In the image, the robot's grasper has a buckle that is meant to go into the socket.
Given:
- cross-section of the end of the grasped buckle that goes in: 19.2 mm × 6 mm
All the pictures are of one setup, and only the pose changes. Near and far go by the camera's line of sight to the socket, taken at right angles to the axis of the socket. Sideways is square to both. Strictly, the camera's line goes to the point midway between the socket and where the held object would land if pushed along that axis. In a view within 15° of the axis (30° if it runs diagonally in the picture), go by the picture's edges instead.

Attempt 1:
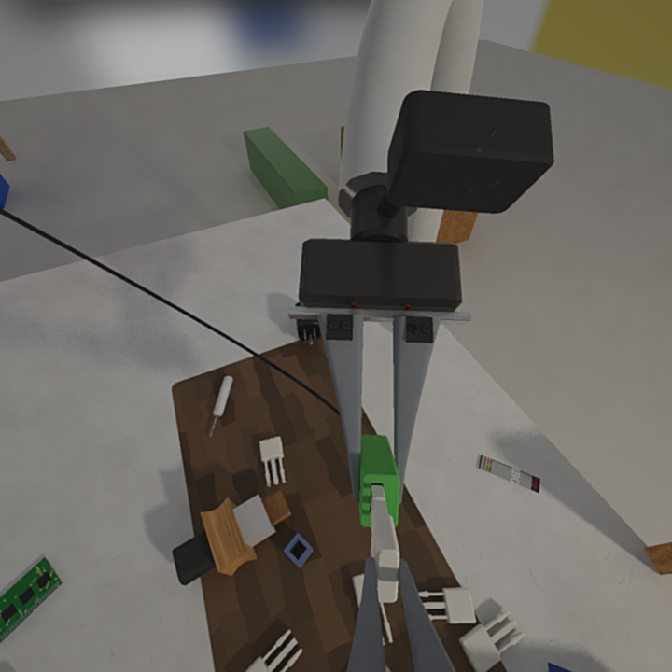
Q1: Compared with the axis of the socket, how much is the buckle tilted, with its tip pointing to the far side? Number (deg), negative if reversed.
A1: 0
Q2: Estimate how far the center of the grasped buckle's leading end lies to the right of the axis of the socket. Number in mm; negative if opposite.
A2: 0.0
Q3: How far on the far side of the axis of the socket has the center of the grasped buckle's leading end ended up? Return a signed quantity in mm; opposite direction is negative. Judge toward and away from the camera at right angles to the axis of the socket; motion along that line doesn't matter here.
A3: 0.0
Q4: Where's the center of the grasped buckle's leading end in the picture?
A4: [376, 500]
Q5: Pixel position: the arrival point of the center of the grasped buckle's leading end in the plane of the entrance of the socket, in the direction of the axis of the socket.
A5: [376, 500]

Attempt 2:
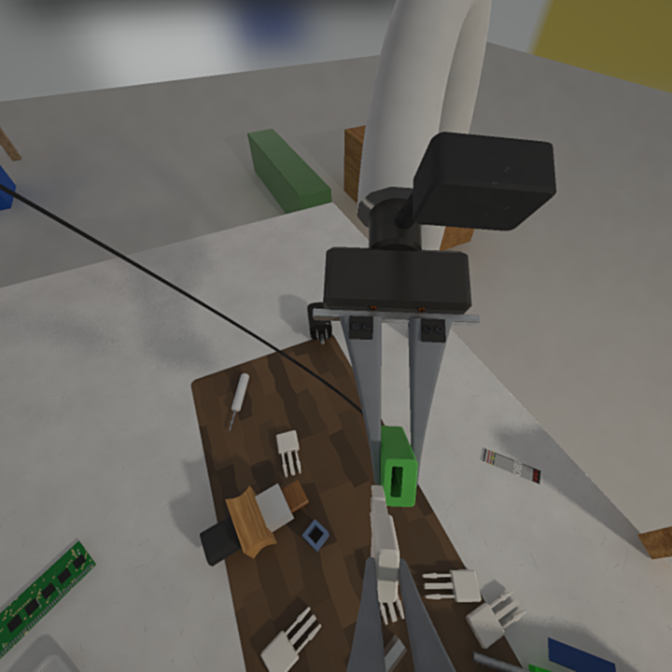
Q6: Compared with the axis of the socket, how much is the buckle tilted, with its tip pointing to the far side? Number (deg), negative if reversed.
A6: 0
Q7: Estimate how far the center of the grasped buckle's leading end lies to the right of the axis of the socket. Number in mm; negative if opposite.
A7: -13.3
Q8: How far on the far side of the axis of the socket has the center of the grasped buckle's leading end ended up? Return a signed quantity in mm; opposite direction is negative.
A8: -5.7
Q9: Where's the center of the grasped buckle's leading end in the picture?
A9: [376, 500]
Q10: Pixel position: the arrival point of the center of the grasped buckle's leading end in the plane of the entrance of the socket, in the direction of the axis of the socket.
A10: [373, 477]

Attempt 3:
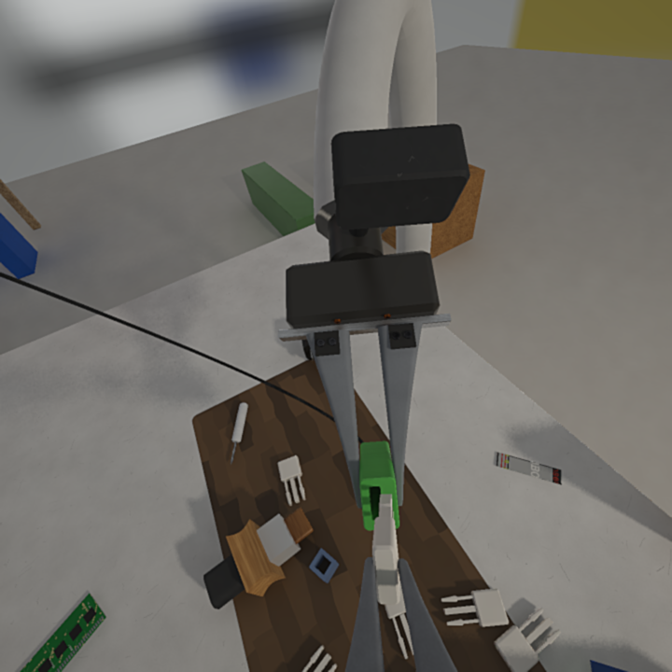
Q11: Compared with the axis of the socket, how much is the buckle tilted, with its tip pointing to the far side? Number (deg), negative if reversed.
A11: 5
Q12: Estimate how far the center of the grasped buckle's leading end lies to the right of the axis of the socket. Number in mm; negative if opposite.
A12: 5.9
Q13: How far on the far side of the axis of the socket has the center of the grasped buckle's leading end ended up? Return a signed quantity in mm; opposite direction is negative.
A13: -0.8
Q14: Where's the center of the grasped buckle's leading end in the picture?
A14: [387, 510]
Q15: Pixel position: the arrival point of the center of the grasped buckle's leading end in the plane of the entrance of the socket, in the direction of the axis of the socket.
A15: [386, 501]

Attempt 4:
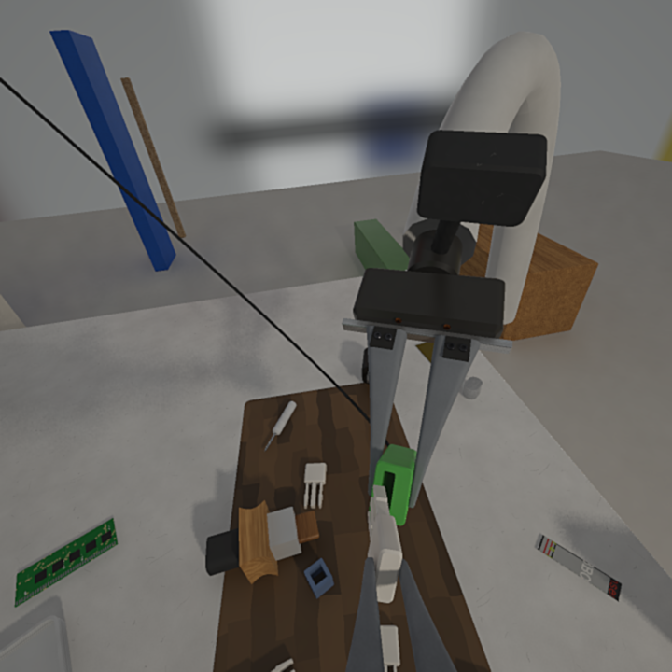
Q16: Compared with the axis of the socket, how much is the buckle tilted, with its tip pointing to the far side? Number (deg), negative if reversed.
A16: -8
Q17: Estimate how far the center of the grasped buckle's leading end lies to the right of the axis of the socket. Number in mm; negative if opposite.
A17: -2.9
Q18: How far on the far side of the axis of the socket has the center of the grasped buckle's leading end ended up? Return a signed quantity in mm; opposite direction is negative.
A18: 5.5
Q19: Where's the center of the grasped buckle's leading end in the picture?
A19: [376, 500]
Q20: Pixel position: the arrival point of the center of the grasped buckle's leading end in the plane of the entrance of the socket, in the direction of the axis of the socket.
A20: [377, 496]

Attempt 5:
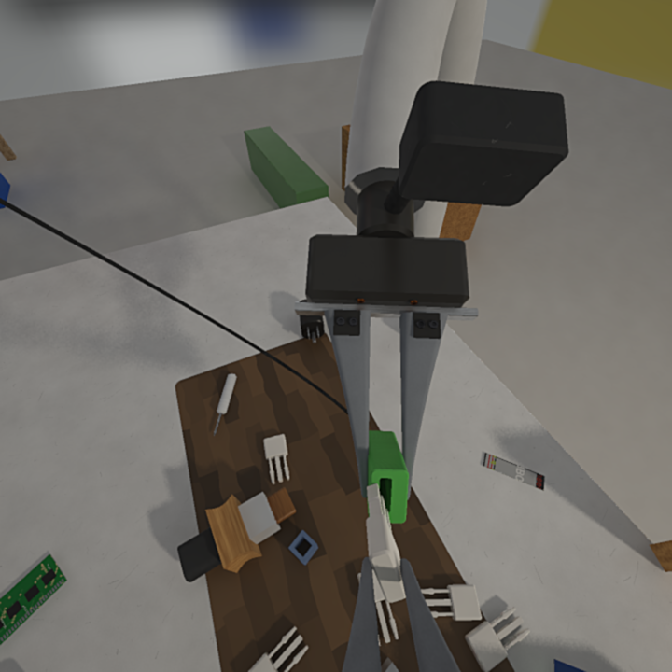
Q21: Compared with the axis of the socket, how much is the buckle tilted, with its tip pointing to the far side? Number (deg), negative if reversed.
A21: -1
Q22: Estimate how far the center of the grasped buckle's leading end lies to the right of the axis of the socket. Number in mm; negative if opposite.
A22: -4.4
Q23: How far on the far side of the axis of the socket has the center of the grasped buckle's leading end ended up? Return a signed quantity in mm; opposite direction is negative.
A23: 1.3
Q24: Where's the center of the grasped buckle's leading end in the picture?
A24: [377, 499]
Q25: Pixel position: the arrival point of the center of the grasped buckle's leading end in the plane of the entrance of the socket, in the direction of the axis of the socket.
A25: [377, 498]

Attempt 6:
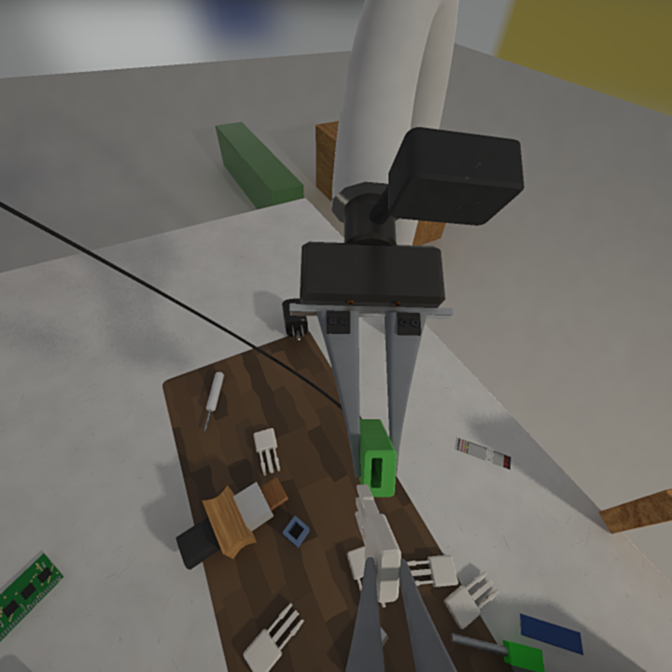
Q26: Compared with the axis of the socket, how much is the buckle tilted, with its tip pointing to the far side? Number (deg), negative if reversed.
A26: -2
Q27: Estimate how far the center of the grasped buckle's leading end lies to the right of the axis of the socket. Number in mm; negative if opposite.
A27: -11.9
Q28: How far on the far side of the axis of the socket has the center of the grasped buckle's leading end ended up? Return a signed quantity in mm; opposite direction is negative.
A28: -3.4
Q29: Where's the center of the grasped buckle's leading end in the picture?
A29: [361, 499]
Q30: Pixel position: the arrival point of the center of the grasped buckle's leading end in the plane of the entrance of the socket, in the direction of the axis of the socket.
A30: [356, 472]
